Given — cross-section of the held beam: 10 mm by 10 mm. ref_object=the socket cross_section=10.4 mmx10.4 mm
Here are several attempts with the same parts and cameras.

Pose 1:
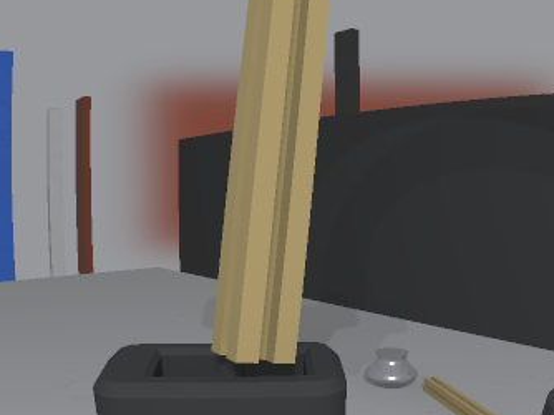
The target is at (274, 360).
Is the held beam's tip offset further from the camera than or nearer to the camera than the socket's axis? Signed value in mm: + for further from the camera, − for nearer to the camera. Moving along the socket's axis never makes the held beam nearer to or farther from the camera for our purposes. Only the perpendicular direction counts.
-3.1

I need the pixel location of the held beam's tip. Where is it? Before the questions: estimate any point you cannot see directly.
(252, 357)

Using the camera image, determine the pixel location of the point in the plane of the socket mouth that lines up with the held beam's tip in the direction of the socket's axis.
(252, 368)

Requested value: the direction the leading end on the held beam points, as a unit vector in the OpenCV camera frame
[-0.10, 0.99, 0.04]

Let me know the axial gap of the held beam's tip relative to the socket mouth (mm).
2.0 mm

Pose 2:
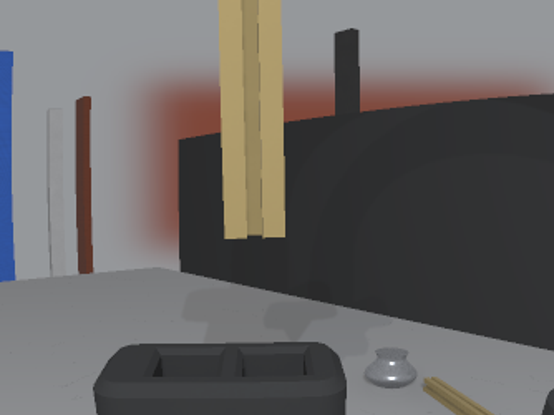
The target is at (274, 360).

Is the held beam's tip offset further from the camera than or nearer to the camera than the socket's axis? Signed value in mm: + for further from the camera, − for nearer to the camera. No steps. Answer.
11.2

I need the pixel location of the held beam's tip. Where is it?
(254, 232)

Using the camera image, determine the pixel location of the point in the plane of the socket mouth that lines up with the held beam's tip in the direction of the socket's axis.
(256, 336)

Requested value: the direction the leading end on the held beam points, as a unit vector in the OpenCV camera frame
[0.02, 0.96, 0.27]

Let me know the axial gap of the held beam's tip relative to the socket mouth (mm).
19.2 mm

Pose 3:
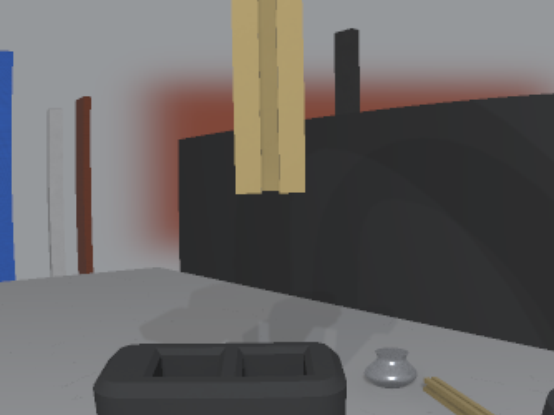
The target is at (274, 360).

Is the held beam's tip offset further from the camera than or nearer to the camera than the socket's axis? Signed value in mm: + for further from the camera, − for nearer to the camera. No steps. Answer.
-0.1

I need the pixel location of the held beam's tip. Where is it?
(270, 189)

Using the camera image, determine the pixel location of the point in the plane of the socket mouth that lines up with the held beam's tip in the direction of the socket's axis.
(273, 360)

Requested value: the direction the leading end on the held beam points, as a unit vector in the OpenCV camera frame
[0.02, 0.96, 0.27]

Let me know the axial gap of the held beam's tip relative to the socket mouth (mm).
28.0 mm

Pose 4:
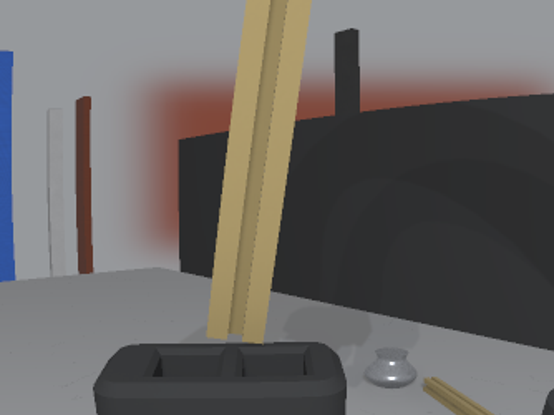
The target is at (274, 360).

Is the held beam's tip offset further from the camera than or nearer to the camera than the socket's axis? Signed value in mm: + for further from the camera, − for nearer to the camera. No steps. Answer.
12.1

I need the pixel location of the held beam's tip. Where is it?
(235, 329)

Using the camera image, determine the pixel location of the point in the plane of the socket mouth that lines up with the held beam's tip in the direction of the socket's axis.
(235, 335)

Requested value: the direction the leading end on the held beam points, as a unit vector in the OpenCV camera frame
[-0.13, 0.93, 0.33]

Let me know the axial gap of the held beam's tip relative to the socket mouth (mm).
1.2 mm

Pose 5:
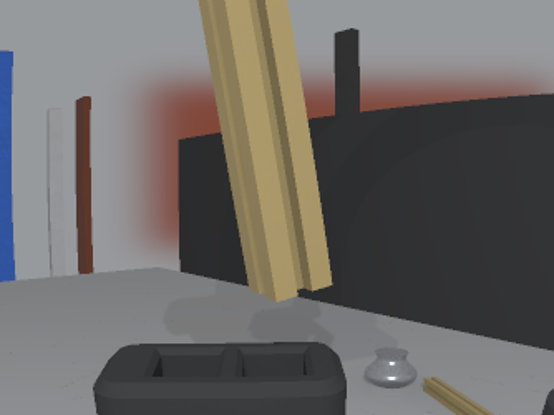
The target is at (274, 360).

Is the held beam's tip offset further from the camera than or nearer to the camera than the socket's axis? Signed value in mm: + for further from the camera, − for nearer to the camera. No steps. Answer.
1.9

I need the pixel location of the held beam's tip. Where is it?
(290, 287)

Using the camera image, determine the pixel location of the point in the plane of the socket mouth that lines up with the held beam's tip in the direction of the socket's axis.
(290, 355)

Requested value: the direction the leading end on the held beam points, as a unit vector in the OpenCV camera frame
[0.16, 0.95, 0.27]

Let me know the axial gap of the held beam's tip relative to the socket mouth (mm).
11.9 mm

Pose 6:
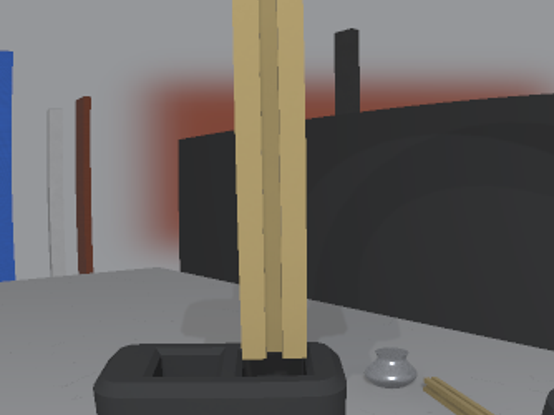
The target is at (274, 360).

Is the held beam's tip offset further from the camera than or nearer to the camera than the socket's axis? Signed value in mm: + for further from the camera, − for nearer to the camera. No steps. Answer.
0.0

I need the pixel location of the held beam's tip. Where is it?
(273, 346)

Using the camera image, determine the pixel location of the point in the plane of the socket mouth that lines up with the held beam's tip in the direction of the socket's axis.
(274, 360)

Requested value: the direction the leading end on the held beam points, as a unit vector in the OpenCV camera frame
[0.02, 0.96, 0.27]

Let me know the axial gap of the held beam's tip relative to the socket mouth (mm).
2.4 mm

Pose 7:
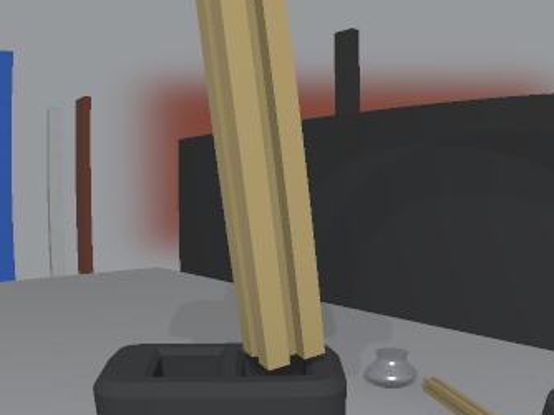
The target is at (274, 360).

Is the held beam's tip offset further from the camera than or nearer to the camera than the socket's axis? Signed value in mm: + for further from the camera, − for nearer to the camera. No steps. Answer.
0.0

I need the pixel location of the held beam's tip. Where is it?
(283, 351)

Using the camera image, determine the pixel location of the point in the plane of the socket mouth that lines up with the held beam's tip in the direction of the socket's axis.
(283, 360)

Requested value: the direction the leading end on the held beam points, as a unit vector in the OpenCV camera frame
[0.12, 0.95, 0.29]

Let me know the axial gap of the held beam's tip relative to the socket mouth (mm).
1.6 mm

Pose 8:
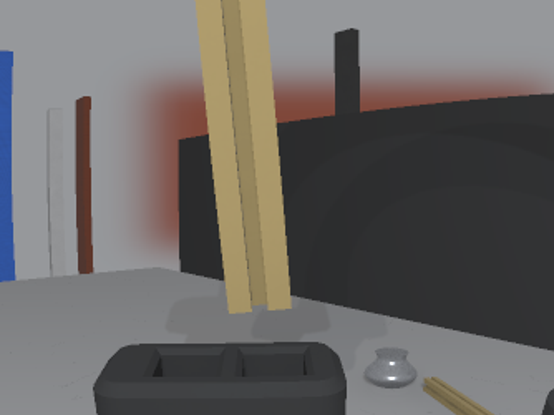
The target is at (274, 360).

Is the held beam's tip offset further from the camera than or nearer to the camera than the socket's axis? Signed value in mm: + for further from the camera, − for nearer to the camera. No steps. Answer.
4.4

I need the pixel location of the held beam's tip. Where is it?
(260, 300)

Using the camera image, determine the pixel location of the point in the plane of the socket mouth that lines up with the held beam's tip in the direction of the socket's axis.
(261, 350)

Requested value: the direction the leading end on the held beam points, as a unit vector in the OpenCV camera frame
[0.09, 0.94, 0.32]

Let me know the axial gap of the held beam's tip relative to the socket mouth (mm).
9.1 mm
